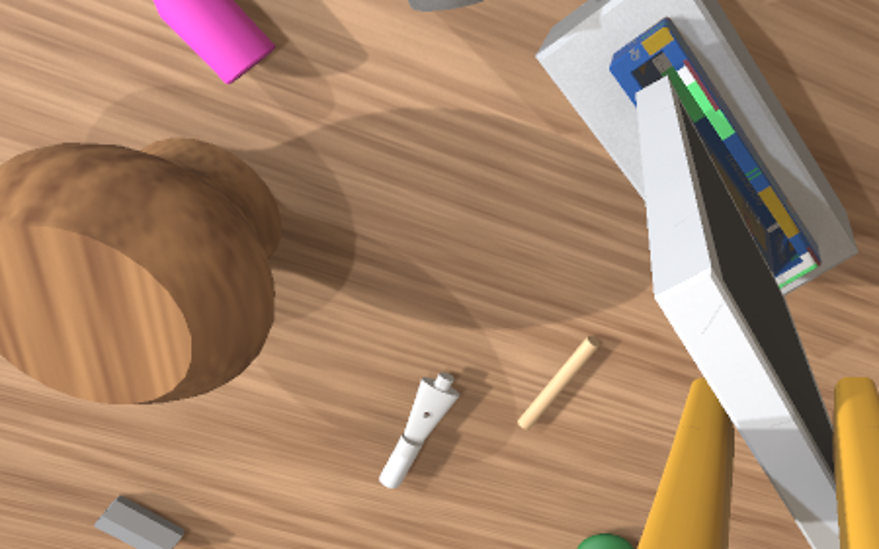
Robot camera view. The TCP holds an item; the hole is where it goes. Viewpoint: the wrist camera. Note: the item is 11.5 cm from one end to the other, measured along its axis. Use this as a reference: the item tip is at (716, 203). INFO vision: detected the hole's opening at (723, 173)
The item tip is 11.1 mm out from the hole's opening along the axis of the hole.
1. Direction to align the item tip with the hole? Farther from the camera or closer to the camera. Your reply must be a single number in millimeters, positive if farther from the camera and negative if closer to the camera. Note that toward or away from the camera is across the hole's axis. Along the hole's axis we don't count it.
-3.6

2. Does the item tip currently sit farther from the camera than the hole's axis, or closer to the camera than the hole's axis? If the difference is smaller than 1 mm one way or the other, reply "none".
farther

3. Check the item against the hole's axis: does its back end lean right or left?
right

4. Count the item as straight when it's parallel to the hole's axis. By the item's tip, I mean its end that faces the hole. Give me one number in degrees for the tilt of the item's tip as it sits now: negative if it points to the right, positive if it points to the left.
+5°

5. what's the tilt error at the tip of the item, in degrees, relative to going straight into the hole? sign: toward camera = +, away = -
-3°

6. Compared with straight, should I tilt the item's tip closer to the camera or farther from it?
Closer to the camera.

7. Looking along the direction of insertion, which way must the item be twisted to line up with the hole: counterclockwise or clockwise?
counterclockwise

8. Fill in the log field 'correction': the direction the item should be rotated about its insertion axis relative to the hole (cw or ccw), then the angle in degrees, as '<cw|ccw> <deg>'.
ccw 7

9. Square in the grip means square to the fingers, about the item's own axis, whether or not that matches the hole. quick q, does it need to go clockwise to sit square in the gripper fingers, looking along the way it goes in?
yes

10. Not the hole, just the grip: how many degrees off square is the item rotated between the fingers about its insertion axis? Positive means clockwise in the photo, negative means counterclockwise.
-25°
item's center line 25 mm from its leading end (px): (726, 239)
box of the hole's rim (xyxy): [631, 51, 802, 277]
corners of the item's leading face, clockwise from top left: (639, 93), (666, 78), (782, 297), (758, 309)
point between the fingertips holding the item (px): (783, 414)
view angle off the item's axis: 20°
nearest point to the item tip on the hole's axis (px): (723, 189)
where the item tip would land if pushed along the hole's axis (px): (715, 186)
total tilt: 6°
